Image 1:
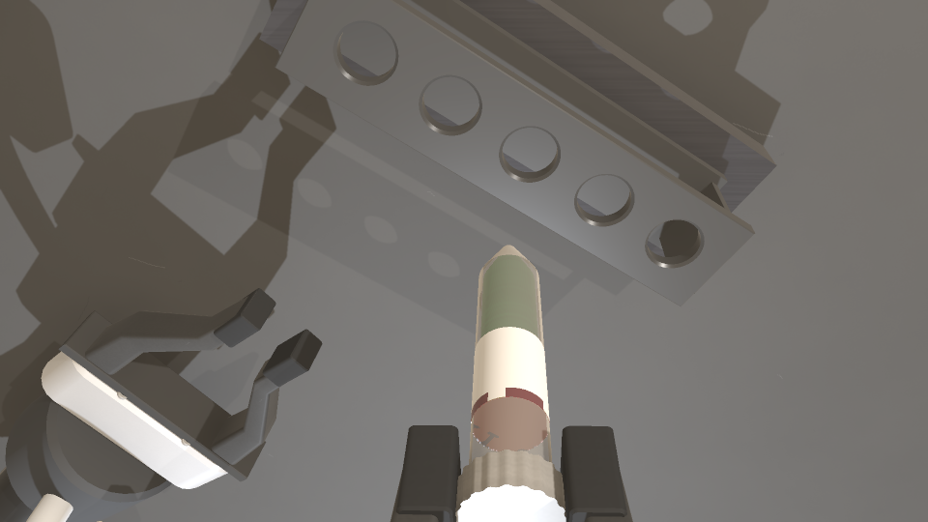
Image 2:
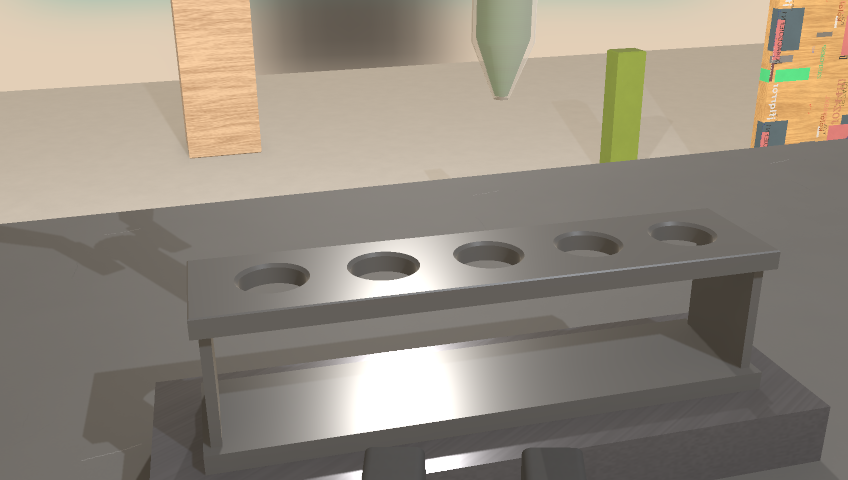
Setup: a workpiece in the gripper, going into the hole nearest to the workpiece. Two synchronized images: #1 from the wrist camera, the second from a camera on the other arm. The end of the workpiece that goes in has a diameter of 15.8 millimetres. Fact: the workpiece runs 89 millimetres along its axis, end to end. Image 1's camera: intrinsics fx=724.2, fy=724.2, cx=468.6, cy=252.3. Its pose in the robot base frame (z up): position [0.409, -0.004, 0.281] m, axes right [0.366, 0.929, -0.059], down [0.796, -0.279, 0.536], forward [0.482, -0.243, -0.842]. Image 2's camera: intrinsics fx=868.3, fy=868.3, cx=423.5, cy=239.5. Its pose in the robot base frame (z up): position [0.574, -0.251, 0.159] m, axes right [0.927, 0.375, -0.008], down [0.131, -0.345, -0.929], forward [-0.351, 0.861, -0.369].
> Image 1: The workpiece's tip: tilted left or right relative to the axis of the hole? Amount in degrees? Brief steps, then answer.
Tip at [508, 251]
50 mm back along its center line: [509, 372]
If it were straight, that would be at [505, 372]
The difference has a component of 4.0 px right
At about 4.55 px/mm, that's 4.0 / 4.55 = 0.9 mm
Its rear end leans asin(0.9 / 50) = 1° that way, so its tip points left
Final answer: 1° left
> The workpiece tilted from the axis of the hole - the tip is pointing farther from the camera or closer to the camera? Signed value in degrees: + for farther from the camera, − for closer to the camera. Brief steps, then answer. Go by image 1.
If it were straight, the workpiece would be seen about 32° from end-on
It's seen about 32° from end-on
Its rear end leans 32 - 32 = 0°
Final answer: 0
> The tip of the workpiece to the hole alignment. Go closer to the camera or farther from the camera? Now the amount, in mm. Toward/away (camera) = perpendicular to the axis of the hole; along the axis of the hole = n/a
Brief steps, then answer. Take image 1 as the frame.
Image 1: tip at [508, 251], hole at [529, 154]
Image 2: tip at [501, 98], hole at [488, 254]
Let g be the gap along the axis, d the offset away from image 1's camera, and s the offset to the right in image 1
s ≈ -6.3 mm
In image 1 it looks 26.3 mm out along the axis: 0.42 g + 0.91 d + 0.03 s = 26.3
In image 2 it looks 39.4 mm out along the axis: 0.92 g - 0.23 d + 0.31 s = 39.4
Solving: g = 46.8 mm, d = 7.5 mm
Final answer: 7.5 mm closer
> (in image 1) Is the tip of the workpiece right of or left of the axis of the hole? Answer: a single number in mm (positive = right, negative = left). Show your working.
Tip at [508, 251], hole at [529, 154]
Gap along the axis ≈ 46.6 mm
Pushed straight in, it lands at [510, 176]
Its miss has a component of 19.2 px left
Scale that way ≈ 3.04 px/mm
Offset = 19.2 / 3.04 = 6.3 mm
Final answer: -6.3
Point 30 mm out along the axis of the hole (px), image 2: [490, 151]
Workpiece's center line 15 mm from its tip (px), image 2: [503, 38]
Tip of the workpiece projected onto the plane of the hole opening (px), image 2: [496, 267]
